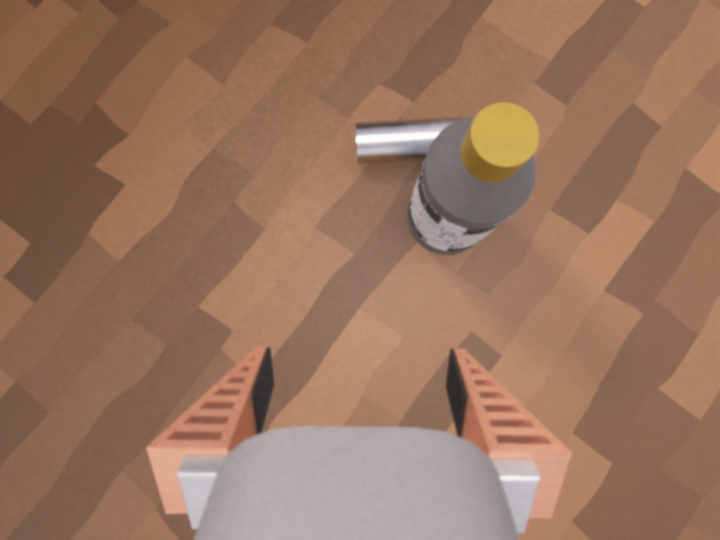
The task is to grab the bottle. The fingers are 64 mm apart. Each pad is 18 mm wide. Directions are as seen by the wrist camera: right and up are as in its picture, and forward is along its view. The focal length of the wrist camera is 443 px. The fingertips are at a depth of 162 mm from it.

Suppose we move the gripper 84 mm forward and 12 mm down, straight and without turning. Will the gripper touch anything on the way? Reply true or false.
false

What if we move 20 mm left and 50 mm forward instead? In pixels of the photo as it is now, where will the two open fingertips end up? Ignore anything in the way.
(251, 343) and (385, 344)

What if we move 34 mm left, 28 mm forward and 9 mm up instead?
(205, 330) and (354, 332)

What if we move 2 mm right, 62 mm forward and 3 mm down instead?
(301, 345) and (428, 347)
